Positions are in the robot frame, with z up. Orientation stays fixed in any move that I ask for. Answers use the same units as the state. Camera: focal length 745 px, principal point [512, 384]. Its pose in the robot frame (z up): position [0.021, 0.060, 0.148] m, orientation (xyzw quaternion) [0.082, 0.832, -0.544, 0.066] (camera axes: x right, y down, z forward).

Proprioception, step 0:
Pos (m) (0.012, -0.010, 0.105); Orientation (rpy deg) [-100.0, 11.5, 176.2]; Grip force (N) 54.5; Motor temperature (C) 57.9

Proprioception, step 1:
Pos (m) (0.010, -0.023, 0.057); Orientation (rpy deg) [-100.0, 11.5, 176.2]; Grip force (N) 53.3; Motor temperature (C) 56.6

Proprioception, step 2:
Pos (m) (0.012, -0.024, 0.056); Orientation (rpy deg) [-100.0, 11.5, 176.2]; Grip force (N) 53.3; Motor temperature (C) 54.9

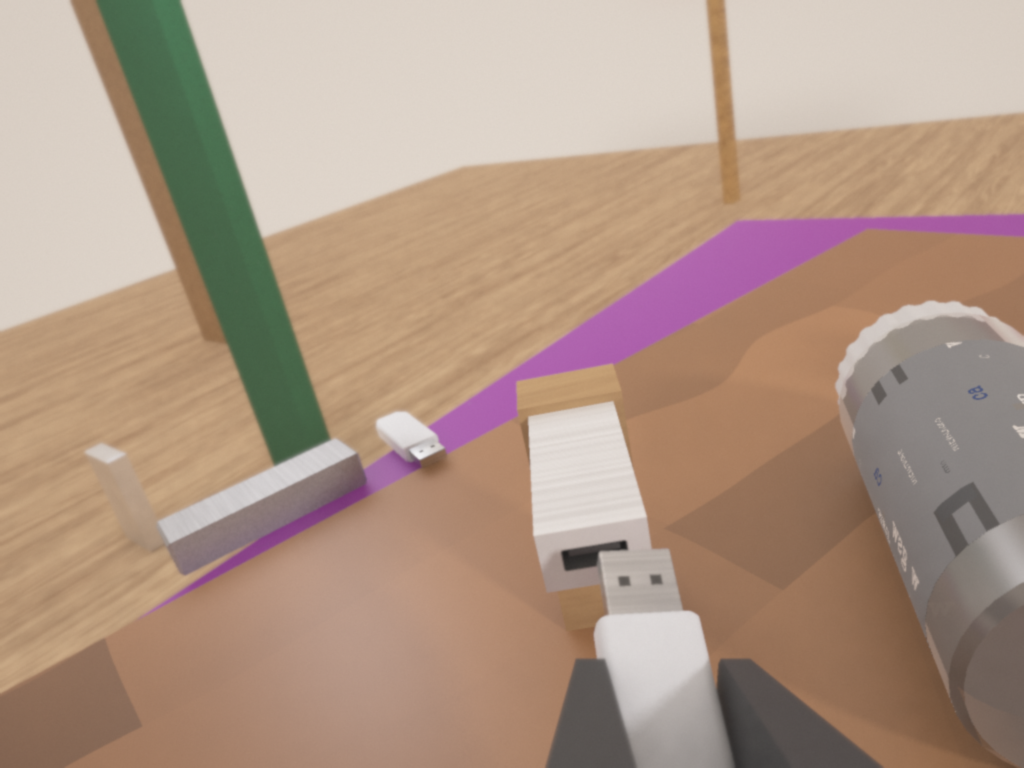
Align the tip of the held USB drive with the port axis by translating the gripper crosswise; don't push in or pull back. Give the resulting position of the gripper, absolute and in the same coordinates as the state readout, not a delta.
(0.018, -0.024, 0.050)
